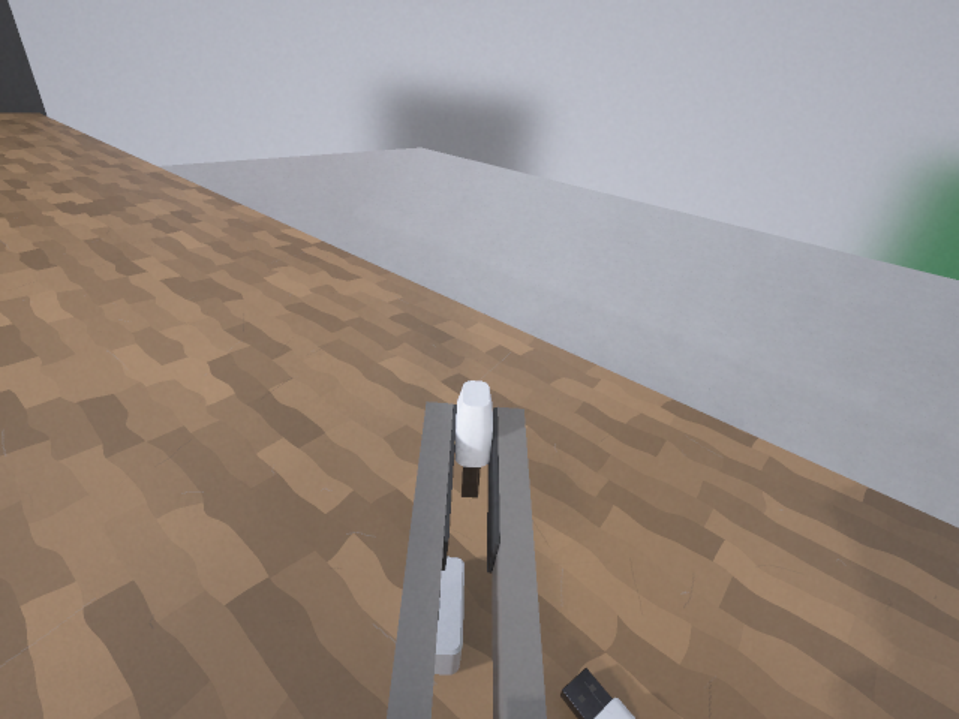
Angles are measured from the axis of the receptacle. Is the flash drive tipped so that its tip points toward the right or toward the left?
Its tip points toward the right.

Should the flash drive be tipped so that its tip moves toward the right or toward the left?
Its tip should move toward the left.

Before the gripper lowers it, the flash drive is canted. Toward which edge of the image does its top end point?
Left

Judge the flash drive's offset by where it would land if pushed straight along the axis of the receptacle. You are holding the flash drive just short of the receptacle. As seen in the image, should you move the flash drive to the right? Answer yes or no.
No

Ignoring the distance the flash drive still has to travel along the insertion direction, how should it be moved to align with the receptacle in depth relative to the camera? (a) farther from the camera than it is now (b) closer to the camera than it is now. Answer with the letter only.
a

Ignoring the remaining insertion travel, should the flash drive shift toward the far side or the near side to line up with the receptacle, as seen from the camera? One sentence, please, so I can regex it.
It should shift toward the far side.
